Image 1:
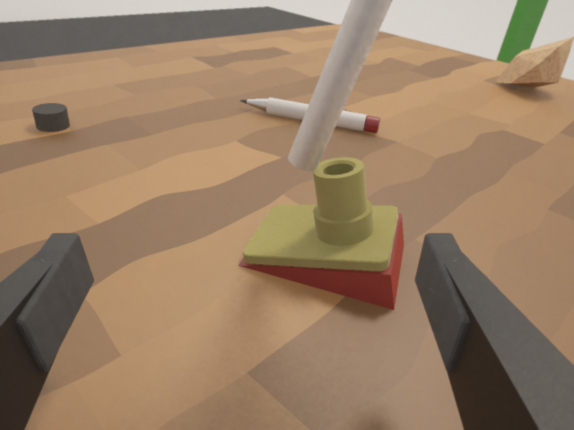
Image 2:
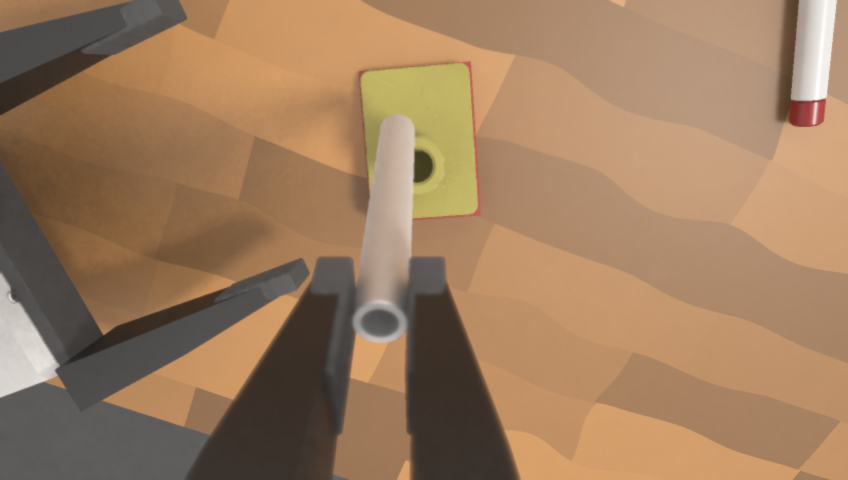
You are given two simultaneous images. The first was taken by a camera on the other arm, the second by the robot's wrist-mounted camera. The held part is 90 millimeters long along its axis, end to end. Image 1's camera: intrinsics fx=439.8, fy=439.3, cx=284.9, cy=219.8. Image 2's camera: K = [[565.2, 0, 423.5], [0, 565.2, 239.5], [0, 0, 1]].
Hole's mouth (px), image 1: (337, 167)
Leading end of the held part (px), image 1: (302, 162)
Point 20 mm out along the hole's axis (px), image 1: (332, 114)
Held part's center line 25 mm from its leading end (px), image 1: (329, 99)
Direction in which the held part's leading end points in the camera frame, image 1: [-0.33, 0.74, 0.58]
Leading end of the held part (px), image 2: (397, 130)
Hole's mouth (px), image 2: (416, 165)
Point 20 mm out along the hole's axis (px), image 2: (411, 164)
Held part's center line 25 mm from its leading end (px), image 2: (394, 166)
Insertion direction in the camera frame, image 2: [0.05, -0.10, 0.99]
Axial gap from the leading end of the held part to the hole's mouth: 4.5 mm
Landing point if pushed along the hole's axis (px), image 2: (398, 131)
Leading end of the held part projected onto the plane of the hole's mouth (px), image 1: (304, 173)

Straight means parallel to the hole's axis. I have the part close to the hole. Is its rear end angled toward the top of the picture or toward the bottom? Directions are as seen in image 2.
Bottom

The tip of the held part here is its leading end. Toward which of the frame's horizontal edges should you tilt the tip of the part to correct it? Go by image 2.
Toward the bottom edge

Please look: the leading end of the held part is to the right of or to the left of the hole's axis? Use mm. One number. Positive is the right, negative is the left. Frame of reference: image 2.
-5.7

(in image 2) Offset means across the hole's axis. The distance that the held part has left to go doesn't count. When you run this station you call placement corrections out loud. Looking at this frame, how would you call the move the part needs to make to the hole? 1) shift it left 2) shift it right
2

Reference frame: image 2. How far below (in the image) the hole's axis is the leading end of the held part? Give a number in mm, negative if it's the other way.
-11.3

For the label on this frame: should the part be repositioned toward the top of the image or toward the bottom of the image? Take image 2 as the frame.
Bottom

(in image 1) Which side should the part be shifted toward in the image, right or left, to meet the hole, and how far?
Right, 12.6 mm

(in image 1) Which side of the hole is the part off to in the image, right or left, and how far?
Left, 12.6 mm
